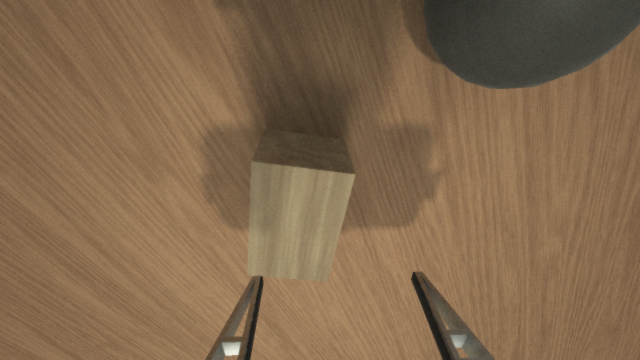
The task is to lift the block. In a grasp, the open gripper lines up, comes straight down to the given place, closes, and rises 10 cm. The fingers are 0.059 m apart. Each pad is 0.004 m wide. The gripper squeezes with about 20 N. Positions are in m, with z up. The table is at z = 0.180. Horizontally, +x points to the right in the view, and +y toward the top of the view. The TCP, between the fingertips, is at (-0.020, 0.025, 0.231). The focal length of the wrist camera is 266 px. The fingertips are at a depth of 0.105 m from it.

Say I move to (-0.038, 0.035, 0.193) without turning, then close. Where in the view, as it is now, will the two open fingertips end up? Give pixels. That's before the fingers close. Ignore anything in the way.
(235, 204) and (355, 201)

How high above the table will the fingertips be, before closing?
0.013 m

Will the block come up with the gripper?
Yes

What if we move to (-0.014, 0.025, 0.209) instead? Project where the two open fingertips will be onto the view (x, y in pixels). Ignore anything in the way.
(284, 240) and (410, 237)

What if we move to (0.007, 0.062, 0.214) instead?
(331, 175) and (484, 173)

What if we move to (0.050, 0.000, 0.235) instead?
(431, 320) and (562, 316)

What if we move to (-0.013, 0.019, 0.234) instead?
(282, 298) and (430, 294)
